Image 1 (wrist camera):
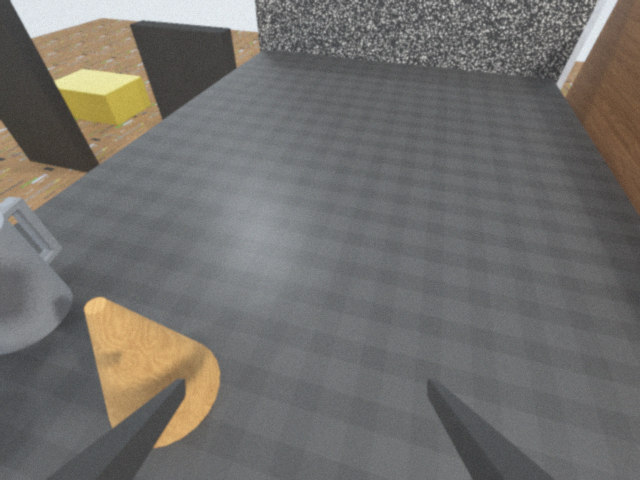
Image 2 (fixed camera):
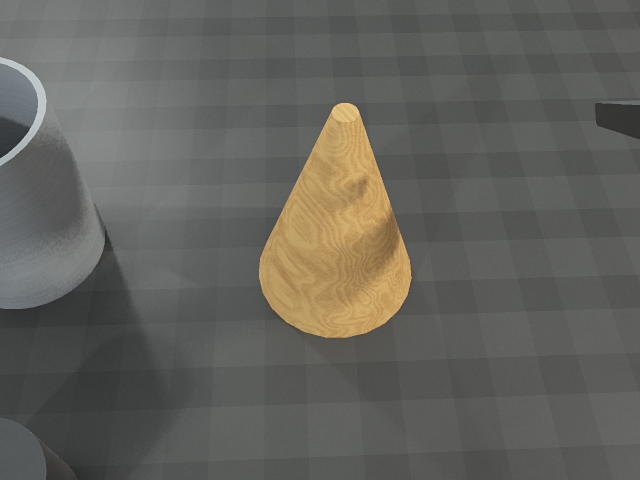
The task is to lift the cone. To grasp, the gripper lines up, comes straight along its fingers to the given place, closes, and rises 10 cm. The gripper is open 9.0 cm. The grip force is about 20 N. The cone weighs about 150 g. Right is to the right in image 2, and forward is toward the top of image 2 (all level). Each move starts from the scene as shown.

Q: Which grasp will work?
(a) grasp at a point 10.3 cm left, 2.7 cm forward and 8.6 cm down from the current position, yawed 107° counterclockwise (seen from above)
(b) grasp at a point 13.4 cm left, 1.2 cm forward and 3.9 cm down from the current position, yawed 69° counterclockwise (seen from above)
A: (b)

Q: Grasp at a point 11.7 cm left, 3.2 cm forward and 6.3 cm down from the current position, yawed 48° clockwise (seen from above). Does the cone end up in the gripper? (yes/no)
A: yes

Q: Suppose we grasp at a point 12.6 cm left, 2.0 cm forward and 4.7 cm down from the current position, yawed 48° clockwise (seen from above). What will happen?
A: It's held firmly, and lifts cleanly.

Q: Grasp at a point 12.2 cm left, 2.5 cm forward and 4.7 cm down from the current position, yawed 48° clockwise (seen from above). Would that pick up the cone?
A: Yes.

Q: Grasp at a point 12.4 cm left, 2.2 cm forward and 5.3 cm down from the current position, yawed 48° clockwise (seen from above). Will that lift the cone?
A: Yes

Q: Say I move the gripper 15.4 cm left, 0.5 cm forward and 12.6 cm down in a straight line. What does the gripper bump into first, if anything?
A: The cone

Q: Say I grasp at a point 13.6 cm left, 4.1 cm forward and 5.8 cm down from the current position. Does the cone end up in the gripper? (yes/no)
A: yes

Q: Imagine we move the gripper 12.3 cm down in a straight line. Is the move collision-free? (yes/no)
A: yes
